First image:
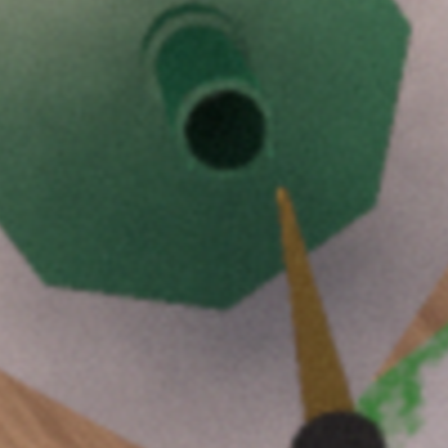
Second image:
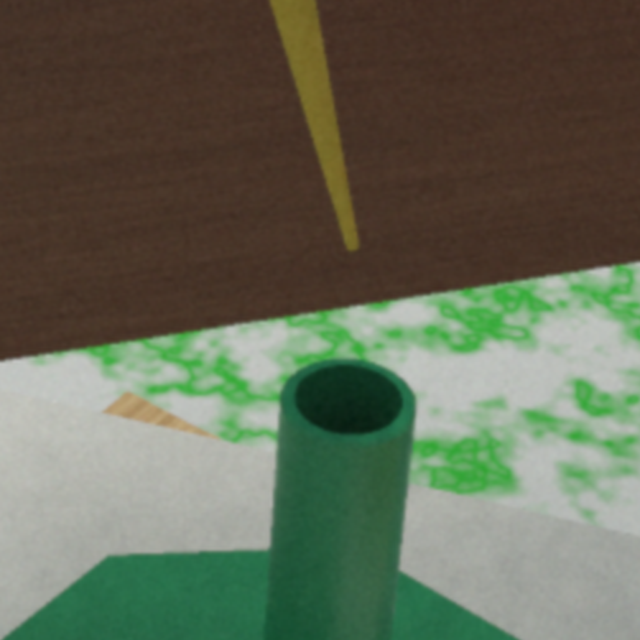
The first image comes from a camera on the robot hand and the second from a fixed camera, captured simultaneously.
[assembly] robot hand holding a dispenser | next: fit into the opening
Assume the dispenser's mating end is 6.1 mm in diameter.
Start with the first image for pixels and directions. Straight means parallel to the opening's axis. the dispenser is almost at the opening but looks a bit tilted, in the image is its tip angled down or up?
its tip is angled up.

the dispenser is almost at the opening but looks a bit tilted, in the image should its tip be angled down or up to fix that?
its tip should be angled down.

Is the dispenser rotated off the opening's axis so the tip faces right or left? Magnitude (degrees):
right, 1°

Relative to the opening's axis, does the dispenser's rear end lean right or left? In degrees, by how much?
left, 1°

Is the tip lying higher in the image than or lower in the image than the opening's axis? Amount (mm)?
lower, 3.0 mm

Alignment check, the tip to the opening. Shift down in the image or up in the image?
up

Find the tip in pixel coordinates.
x=282, y=192

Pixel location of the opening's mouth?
x=225, y=130

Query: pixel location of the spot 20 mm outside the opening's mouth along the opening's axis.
x=239, y=161

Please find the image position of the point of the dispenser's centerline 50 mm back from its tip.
x=331, y=424

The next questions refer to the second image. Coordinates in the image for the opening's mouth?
x=348, y=399

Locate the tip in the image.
x=352, y=246

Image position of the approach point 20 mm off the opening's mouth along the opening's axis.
x=360, y=259

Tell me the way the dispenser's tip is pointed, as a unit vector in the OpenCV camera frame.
[0.28, 0.71, 0.65]

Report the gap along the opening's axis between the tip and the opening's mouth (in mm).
26.0 mm

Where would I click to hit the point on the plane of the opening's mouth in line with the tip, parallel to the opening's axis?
x=337, y=431

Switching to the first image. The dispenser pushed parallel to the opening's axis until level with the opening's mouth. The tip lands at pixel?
x=259, y=149

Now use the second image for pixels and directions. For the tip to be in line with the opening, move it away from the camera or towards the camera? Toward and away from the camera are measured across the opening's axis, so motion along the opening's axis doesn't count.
away

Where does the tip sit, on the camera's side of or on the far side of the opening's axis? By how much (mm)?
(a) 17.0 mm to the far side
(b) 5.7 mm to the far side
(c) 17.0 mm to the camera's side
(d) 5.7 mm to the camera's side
d
